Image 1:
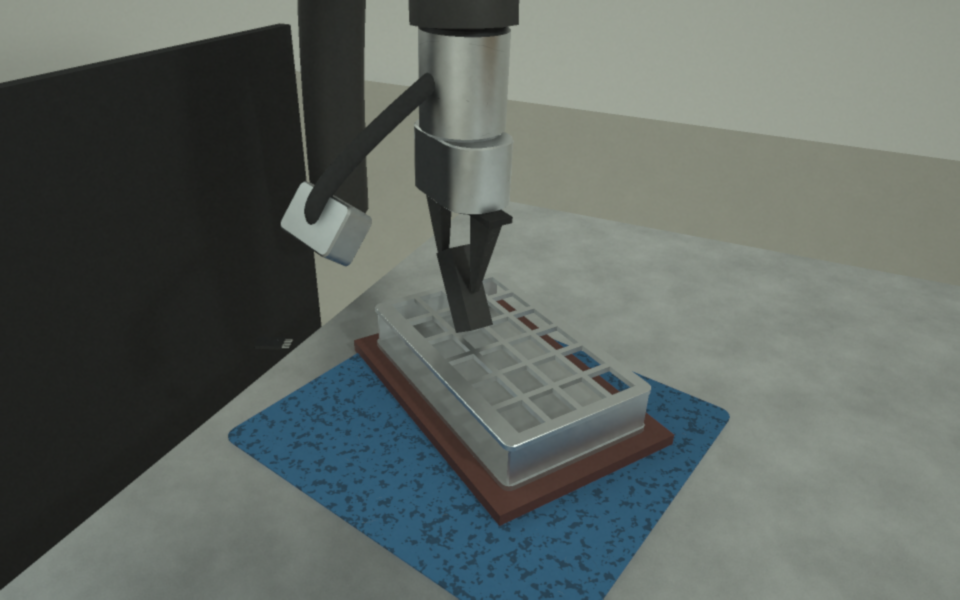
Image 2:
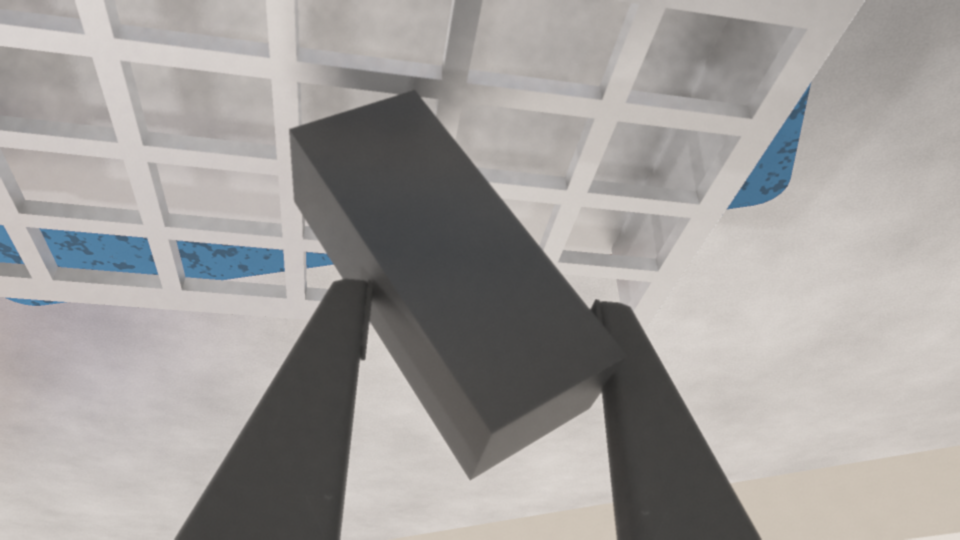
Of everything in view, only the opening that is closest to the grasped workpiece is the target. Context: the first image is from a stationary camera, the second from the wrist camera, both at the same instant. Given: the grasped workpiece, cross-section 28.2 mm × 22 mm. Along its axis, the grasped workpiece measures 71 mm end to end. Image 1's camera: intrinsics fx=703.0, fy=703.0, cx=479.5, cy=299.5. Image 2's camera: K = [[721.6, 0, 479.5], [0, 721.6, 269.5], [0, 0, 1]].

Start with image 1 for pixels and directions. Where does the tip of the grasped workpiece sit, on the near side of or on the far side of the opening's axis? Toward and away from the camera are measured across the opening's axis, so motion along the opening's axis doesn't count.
Near side
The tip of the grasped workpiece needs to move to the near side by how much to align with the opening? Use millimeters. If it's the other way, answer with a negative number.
-5
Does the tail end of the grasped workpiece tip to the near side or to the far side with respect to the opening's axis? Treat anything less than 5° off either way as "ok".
Far side
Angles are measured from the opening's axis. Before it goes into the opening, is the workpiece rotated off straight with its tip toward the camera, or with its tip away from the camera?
It's rotated with its tip toward the camera.
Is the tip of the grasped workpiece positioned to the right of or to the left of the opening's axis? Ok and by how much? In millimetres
4 mm left
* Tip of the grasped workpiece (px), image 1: [474, 328]
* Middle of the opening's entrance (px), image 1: [478, 336]
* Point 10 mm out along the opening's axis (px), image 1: [478, 326]
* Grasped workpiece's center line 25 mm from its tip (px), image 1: [467, 300]
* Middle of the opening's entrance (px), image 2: [366, 132]
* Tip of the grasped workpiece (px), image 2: [353, 146]
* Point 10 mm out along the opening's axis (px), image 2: [362, 163]
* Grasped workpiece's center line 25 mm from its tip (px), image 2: [412, 230]
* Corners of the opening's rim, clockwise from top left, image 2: [297, 82], [438, 99], [426, 175], [300, 162]
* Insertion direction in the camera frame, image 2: [-0.02, -0.80, 0.60]
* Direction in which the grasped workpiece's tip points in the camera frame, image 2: [-0.54, -0.74, 0.40]
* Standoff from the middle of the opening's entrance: 11 mm
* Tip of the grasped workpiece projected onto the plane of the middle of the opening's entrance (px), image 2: [357, 112]
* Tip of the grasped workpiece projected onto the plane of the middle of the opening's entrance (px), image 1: [474, 339]
